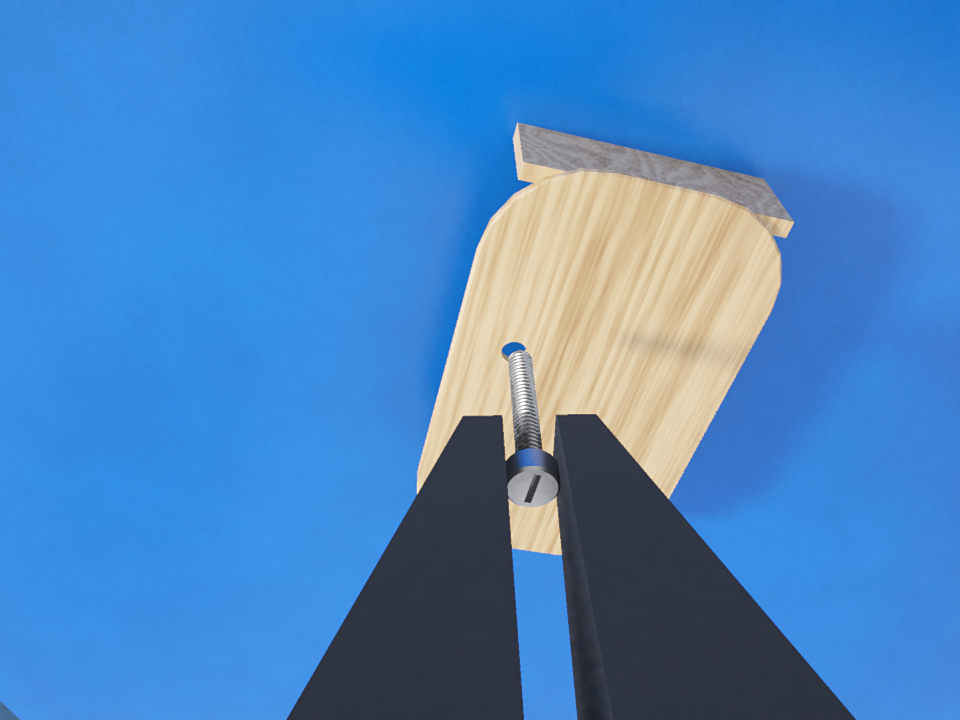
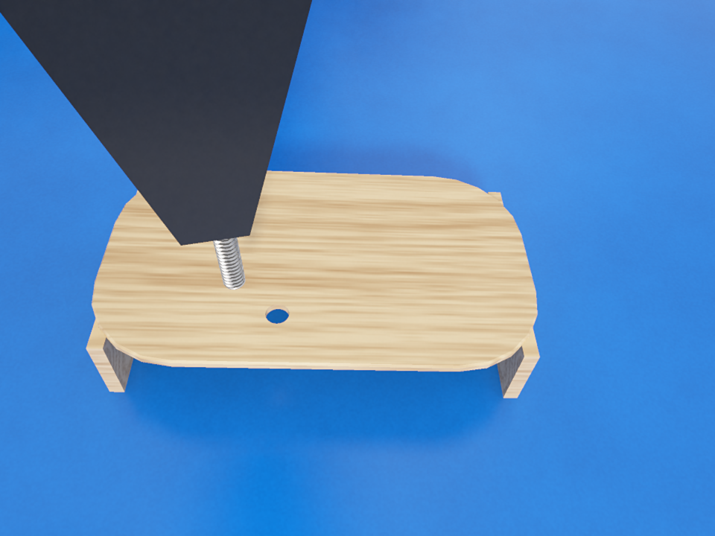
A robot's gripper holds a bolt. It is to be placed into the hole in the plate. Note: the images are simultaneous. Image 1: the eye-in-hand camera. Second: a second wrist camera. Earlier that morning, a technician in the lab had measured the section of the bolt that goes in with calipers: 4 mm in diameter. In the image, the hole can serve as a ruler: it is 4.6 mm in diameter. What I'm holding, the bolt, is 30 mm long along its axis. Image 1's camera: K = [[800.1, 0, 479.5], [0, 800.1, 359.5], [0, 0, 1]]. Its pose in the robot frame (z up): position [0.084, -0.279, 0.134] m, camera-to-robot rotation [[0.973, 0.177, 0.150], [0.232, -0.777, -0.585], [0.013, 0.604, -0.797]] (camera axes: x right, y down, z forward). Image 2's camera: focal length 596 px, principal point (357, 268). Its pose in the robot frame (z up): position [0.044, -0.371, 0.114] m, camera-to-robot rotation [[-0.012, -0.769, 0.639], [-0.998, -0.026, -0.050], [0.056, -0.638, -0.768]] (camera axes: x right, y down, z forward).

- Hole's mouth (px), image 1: (513, 352)
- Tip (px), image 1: (520, 359)
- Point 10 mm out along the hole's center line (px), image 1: (516, 387)
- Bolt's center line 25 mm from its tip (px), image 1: (530, 463)
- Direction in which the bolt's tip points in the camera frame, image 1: [-0.01, -0.58, 0.82]
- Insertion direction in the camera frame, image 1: [-0.01, -0.60, 0.80]
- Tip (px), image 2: (234, 281)
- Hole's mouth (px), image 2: (277, 313)
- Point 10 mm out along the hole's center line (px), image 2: (274, 281)
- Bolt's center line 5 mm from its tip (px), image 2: (230, 263)
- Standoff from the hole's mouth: 12 mm
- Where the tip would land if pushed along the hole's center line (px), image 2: (240, 318)
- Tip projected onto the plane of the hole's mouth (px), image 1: (516, 320)

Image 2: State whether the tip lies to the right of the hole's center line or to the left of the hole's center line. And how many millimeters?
Left, 7 mm

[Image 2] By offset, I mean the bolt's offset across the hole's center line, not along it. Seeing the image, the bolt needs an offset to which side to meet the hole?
The right

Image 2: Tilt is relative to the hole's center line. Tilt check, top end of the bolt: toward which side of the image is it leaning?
Left

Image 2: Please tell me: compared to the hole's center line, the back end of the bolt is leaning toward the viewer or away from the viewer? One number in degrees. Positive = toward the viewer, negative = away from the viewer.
0
